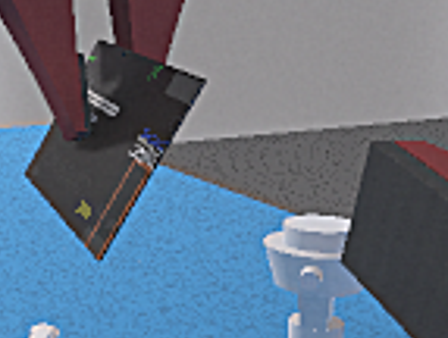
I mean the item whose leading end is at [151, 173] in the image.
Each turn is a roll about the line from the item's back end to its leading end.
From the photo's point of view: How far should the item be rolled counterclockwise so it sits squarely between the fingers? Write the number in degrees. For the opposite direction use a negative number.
30
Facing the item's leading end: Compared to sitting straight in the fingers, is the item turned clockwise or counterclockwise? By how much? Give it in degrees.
30 degrees clockwise
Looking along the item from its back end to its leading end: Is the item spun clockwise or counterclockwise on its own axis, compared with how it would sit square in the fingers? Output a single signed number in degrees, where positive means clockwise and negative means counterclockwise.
-30
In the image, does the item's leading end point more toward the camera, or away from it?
Toward
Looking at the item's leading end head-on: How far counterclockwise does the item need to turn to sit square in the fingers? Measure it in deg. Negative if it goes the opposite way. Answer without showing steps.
30
